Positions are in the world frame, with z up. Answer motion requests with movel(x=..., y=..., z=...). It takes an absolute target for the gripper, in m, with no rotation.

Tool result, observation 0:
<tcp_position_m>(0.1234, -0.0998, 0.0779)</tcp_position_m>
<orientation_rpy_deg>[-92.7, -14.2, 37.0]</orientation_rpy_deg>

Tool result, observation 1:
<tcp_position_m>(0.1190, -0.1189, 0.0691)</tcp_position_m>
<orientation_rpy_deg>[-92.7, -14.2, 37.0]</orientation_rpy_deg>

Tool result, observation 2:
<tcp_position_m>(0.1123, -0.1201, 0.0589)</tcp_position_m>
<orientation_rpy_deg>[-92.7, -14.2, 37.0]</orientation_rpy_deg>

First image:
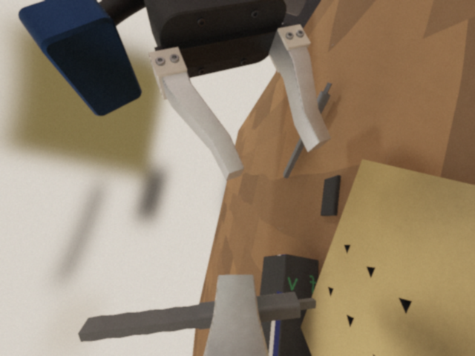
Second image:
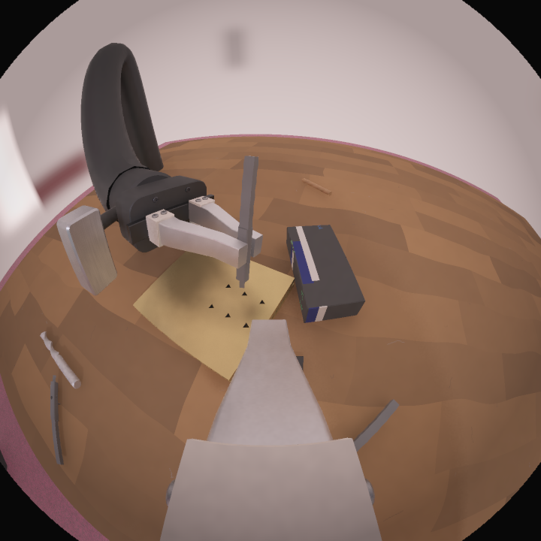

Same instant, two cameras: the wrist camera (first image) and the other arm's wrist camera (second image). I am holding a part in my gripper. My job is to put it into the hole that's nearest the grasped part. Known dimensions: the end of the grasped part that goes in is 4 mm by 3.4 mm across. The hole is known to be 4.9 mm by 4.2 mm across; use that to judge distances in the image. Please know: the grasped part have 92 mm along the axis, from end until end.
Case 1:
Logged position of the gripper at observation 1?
(0.1190, -0.1189, 0.0691)

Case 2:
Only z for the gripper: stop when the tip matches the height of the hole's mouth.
movel(x=0.1123, y=-0.1201, z=0.0430)

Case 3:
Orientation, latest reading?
[-92.7, -14.2, 37.0]
